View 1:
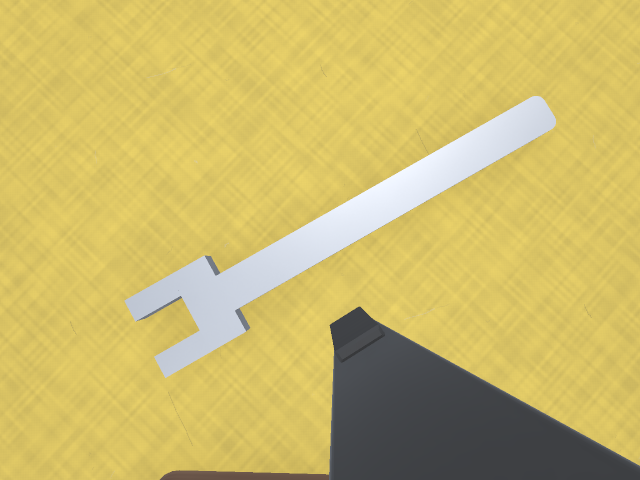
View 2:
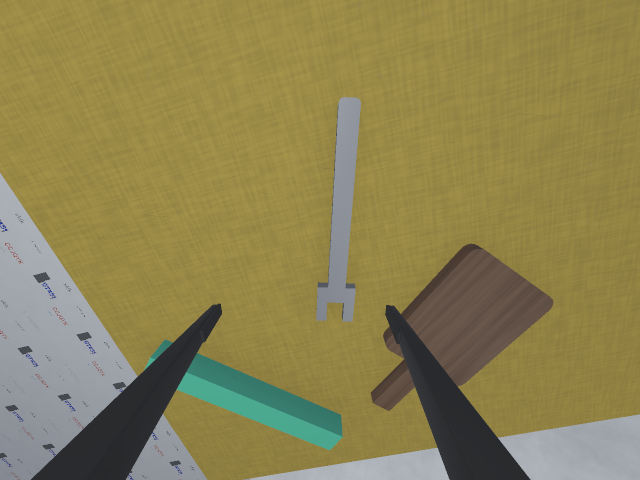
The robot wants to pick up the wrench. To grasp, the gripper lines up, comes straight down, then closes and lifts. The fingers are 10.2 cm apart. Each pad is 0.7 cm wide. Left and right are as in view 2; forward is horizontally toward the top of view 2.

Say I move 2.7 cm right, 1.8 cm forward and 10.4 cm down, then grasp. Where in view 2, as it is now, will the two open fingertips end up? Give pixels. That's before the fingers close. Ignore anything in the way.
(285, 230) and (389, 230)

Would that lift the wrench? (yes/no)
yes
